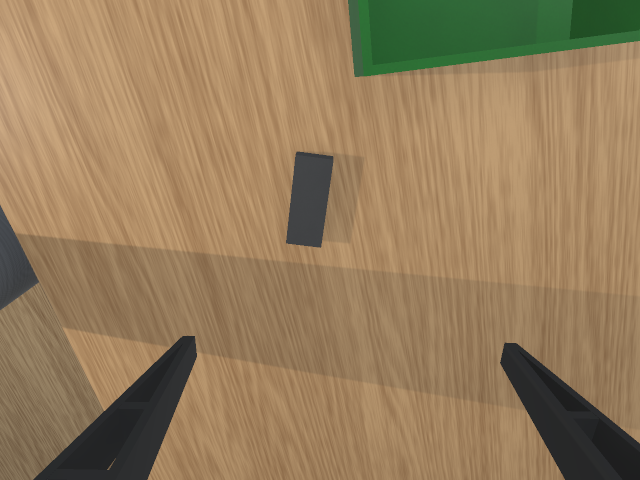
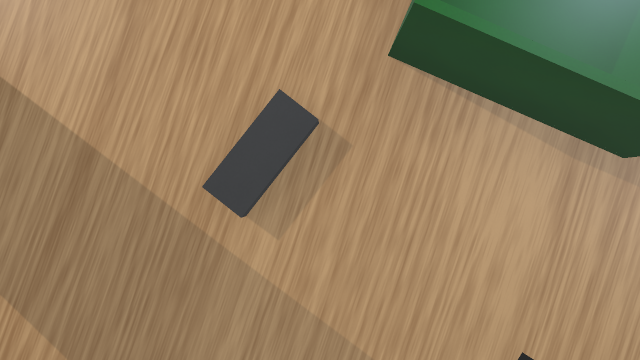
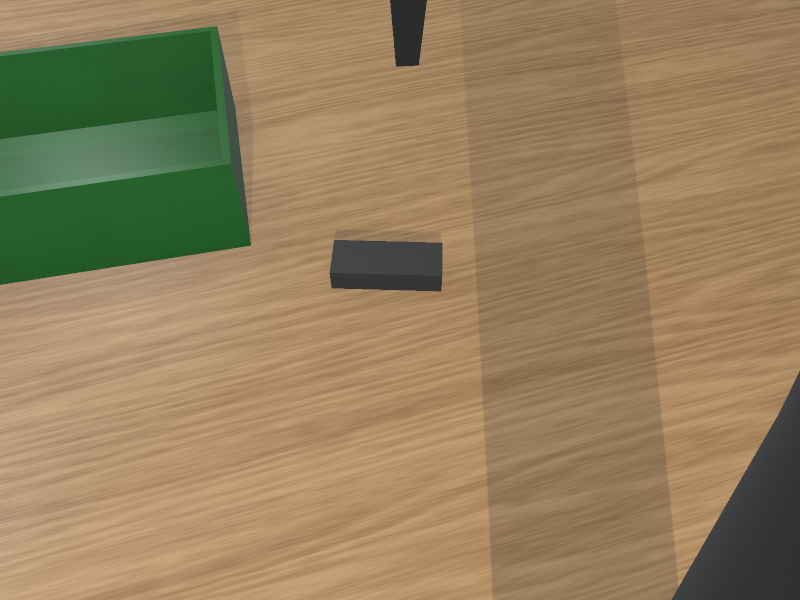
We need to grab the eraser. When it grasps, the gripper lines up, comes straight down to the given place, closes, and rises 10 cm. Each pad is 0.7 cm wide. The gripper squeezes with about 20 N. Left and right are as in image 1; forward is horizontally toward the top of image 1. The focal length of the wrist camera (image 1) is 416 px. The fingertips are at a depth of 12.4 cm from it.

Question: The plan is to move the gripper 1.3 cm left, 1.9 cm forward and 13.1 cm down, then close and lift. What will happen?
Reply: It's held firmly, and lifts cleanly.

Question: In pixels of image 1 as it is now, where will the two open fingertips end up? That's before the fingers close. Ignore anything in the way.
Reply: (234, 180) and (392, 184)

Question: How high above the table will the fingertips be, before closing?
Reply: 0.7 cm

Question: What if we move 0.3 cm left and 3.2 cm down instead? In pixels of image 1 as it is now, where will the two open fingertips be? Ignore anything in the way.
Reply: (211, 294) and (458, 299)

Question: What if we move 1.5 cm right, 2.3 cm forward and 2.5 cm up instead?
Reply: (220, 329) and (633, 338)

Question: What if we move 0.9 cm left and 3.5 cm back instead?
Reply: (178, 435) and (456, 441)

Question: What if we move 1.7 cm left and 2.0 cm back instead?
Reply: (149, 399) and (438, 406)

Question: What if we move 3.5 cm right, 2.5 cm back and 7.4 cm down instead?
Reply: (316, 296) and (503, 300)

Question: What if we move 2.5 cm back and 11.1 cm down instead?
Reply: (256, 264) and (416, 268)

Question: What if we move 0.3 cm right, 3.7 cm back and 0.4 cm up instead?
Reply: (213, 451) and (497, 457)
